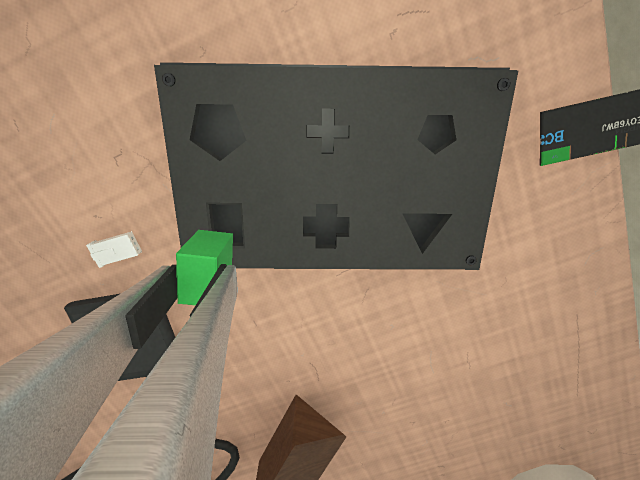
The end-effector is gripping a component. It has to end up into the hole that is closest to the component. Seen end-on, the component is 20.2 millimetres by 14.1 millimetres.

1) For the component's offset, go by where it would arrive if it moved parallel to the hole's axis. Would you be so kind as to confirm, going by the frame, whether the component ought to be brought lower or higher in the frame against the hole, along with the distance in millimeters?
Higher, 5 mm
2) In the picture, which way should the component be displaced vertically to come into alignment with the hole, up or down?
Up
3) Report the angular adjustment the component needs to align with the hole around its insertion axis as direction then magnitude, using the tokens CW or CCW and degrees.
CCW 6
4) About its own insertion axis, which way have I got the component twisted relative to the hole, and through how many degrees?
Clockwise, through 6 degrees.
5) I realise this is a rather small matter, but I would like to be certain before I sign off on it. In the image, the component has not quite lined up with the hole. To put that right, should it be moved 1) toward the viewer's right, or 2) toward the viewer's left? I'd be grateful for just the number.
2
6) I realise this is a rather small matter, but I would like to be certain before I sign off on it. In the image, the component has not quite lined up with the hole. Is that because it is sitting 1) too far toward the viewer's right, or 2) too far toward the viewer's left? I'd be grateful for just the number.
1
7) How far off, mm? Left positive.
-1 mm
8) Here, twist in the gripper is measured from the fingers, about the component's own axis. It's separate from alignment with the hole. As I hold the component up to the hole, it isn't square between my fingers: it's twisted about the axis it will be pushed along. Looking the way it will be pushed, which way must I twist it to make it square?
Counterclockwise
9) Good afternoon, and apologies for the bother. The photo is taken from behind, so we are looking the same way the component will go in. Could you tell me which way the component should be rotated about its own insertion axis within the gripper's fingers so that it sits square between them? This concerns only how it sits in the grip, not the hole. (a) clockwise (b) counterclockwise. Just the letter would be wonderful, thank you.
b
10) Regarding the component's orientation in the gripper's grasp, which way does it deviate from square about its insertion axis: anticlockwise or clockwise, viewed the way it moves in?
Clockwise
